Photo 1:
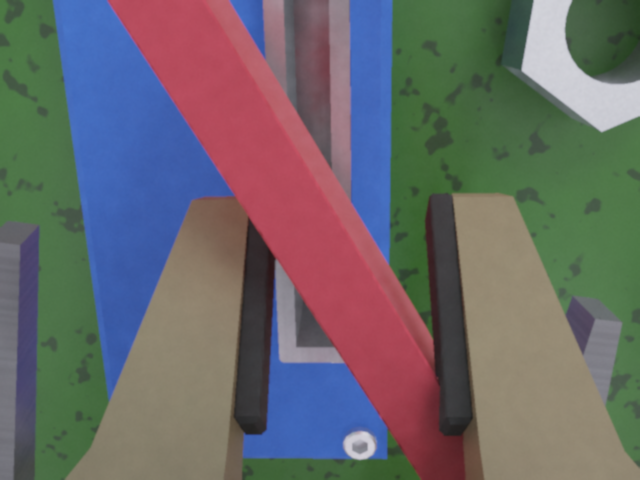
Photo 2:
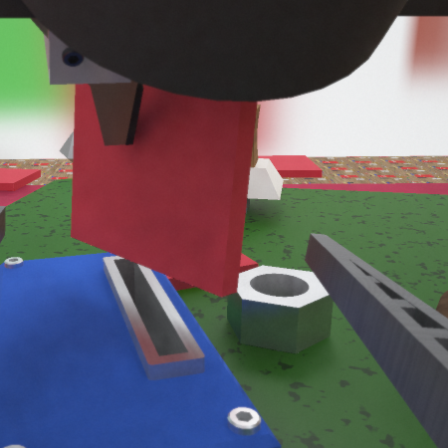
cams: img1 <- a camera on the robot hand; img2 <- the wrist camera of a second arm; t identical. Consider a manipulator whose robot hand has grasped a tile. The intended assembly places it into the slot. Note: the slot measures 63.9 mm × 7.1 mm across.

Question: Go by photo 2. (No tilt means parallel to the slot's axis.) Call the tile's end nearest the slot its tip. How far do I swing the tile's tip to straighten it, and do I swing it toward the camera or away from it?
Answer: 3.7°, away from the camera

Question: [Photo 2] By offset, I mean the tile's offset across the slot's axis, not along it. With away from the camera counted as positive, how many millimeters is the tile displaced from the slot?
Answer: 2.6 mm

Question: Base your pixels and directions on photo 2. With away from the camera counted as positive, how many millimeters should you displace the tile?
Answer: -2.6 mm

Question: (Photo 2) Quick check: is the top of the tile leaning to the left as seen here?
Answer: No.
